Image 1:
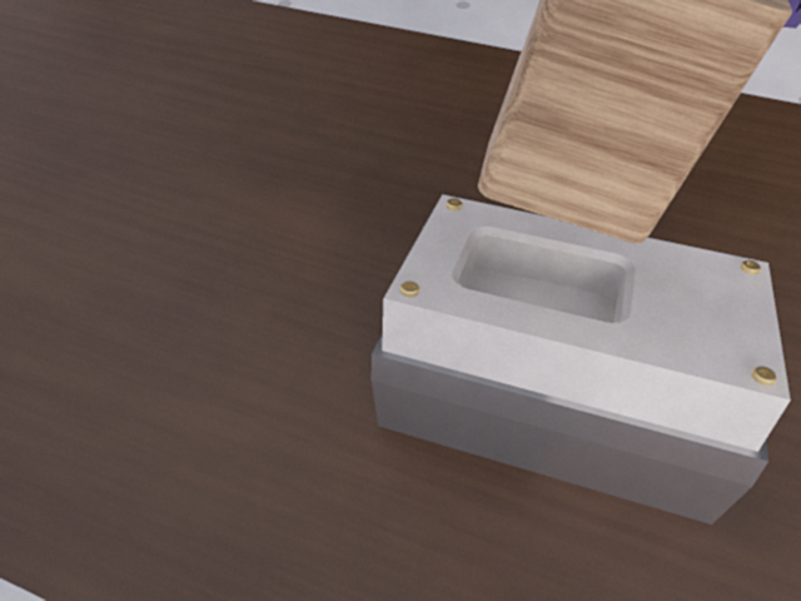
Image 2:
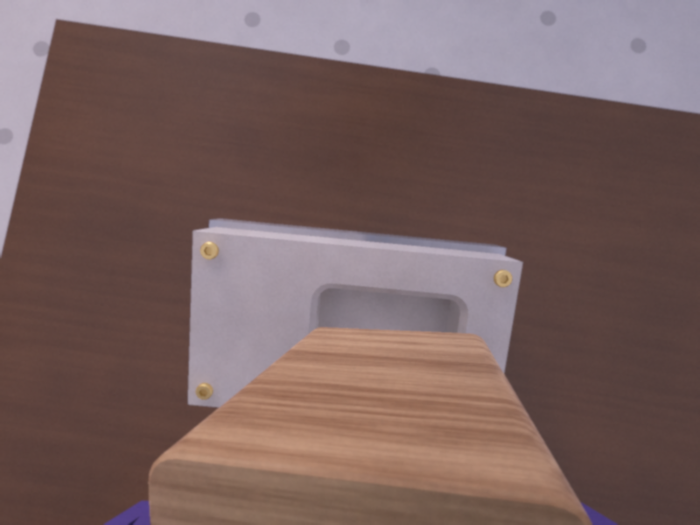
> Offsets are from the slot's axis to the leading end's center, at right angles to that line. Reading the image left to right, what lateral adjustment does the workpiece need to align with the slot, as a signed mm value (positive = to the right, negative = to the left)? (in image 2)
+0.9 mm
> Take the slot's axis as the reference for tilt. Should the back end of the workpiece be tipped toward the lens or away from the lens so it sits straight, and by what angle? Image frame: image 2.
Away from the lens, 8°
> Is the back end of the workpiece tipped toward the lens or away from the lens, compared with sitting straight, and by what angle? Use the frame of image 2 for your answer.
Toward the lens, 8°
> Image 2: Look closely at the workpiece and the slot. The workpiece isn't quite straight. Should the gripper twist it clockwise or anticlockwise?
clockwise
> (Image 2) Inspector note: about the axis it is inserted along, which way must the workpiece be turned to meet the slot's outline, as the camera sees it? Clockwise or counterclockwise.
clockwise
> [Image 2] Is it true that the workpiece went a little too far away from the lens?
Yes
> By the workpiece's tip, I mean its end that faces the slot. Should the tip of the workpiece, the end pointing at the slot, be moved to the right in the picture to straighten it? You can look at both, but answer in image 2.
No
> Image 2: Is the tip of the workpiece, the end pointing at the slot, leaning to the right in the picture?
Yes
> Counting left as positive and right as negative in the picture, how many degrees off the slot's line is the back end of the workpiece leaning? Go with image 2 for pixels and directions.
9°
